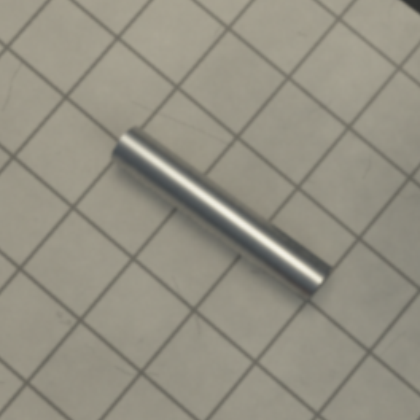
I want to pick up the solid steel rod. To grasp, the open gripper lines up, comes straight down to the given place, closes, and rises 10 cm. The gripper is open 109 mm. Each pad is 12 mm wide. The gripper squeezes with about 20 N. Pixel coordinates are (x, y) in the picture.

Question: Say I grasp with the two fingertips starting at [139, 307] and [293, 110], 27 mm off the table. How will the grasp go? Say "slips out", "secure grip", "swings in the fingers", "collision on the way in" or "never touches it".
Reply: never touches it
